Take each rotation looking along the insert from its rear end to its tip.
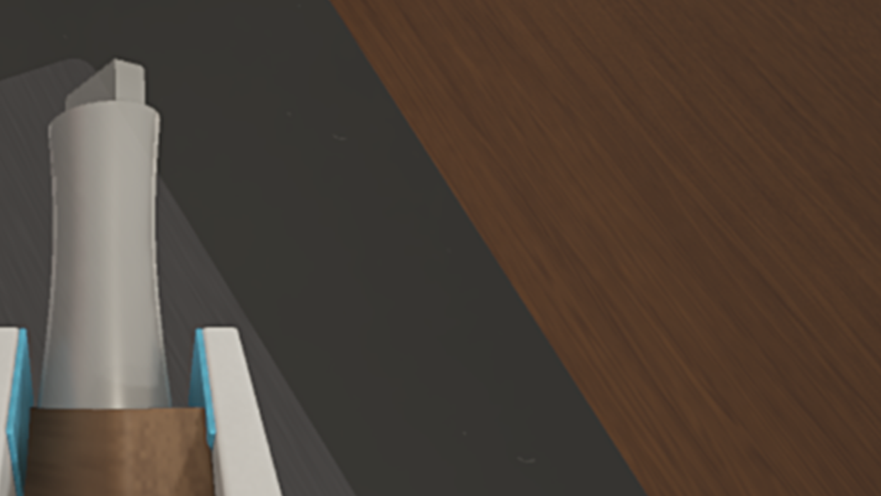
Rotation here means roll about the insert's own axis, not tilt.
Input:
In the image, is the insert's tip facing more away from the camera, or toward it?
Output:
Away

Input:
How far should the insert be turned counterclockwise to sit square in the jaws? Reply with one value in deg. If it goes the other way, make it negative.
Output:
31

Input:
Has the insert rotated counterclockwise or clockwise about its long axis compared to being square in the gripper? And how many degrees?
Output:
31° clockwise
